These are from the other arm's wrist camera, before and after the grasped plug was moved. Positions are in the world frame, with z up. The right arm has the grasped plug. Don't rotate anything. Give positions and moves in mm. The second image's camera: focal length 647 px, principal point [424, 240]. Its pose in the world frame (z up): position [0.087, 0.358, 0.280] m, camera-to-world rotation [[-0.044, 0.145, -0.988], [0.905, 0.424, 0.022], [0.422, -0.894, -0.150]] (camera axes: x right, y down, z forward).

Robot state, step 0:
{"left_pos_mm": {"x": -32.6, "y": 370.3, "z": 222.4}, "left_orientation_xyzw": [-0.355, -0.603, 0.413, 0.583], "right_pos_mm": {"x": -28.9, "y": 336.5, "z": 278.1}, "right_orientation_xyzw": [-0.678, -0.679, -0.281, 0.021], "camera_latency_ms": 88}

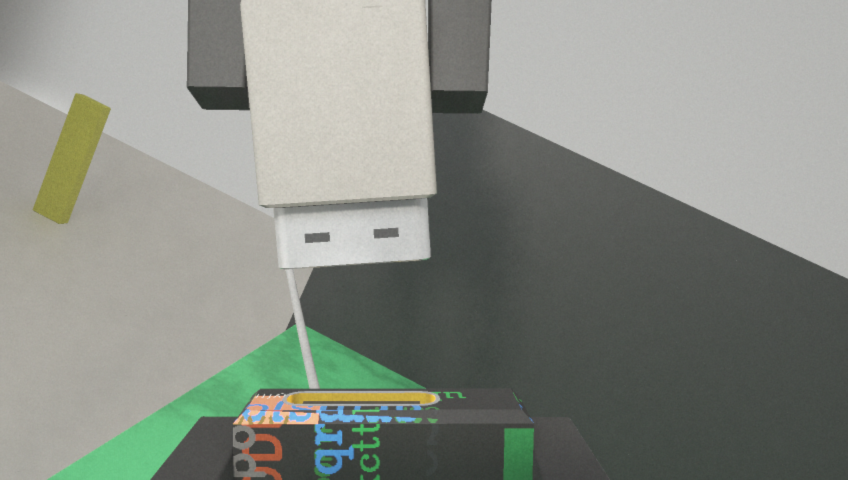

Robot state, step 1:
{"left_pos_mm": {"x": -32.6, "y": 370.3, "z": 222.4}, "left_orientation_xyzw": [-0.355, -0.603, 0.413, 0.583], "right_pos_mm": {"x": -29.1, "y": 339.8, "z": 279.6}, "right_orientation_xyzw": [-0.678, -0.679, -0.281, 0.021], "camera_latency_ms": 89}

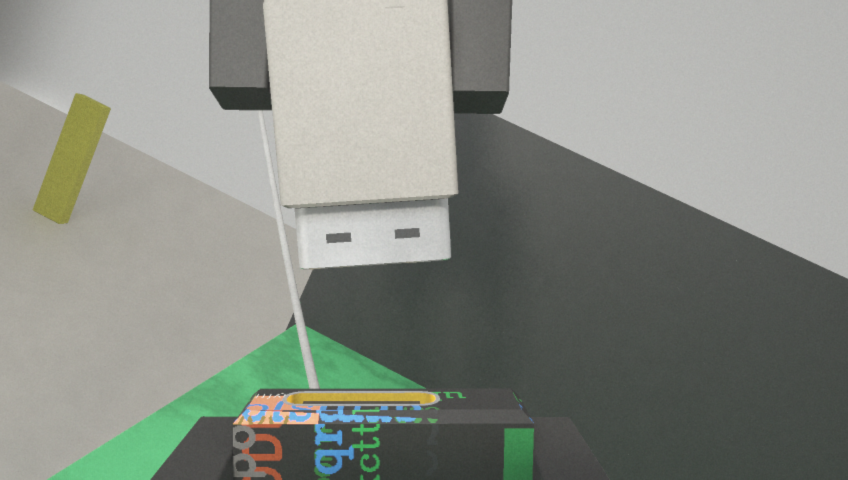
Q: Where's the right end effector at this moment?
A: {"x": -29.1, "y": 339.8, "z": 279.6}
